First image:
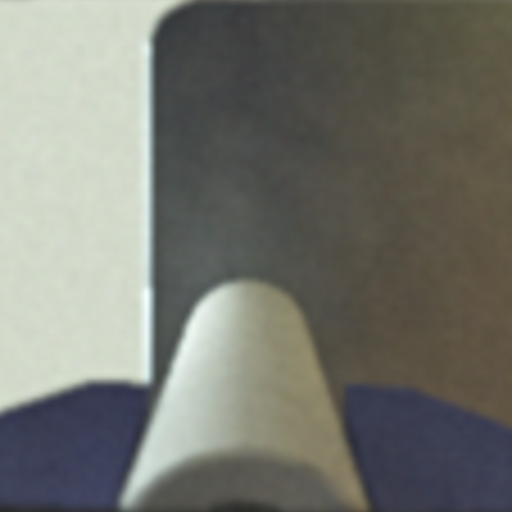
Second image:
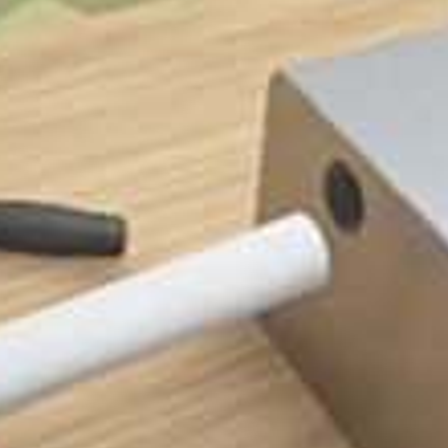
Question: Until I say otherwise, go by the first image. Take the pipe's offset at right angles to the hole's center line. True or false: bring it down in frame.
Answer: True
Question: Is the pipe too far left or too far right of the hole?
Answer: right
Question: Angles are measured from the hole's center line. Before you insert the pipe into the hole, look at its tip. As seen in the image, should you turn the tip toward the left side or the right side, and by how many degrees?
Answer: The right side, 4 degrees
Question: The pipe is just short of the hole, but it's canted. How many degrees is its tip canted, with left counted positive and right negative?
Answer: +4°
